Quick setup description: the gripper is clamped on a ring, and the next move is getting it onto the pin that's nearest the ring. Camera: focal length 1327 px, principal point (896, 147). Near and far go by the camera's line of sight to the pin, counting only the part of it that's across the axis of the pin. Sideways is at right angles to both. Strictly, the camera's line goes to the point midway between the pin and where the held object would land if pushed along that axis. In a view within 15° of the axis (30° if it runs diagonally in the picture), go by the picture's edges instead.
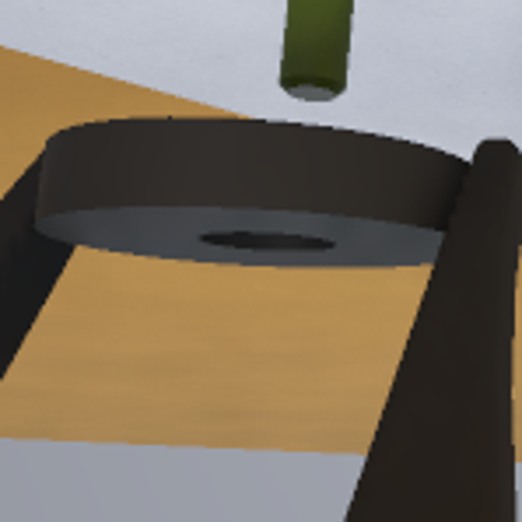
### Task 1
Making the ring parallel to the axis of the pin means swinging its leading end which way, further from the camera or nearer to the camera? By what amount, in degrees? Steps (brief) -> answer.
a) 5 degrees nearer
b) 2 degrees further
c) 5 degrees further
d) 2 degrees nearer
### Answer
Leading end at (276, 163)
10 mm back along its center line: (266, 261)
If it were straight, that would be at (265, 260)
The difference has a component of 2.1 px further from the camera
At about 2.22 px/mm, that's 2.1 / 2.22 = 0.9 mm
Its rear end leans asin(0.9 / 10) = 5° that way, so its leading end points nearer to the camera
=> c
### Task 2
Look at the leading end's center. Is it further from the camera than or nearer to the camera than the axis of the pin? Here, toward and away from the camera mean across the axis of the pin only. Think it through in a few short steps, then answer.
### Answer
Leading end at (276, 163), pin at (311, 94)
Gap along the axis ≈ 9.6 mm
Pushed straight on, it lands at (285, 75)
Its miss has a component of 15.7 px nearer to the camera
Scale that way ≈ 3.18 px/mm
Offset = 15.7 / 3.18 = 4.9 mm
=> Nearer
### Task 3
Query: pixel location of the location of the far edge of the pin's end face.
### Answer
(310, 101)
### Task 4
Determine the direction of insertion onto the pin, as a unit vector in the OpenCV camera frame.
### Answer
[-0.04, -0.95, 0.31]
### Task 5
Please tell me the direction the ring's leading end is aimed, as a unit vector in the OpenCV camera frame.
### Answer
[-0.01, -0.97, 0.22]
